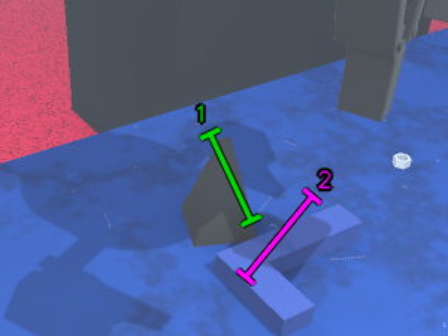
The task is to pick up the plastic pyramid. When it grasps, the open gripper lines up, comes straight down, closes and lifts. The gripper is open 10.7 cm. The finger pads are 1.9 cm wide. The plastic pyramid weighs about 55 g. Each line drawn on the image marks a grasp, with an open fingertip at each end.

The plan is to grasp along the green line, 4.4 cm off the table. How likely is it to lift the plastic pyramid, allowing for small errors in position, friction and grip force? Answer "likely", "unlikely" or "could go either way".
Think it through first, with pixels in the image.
Open fingertips: (210, 133) and (251, 220)
Way in: clear.
The fingers overlap it by 2.7 cm from their tips.
Width at the pads: 2.1 cm
Once gripped, the pads press on it about 15° from head-on.
Weight: about 55 g
Center of mass: (220, 201), 0.3 cm horizontally from the middle of where it's gripped
The pads can hold that.
Answer: likely
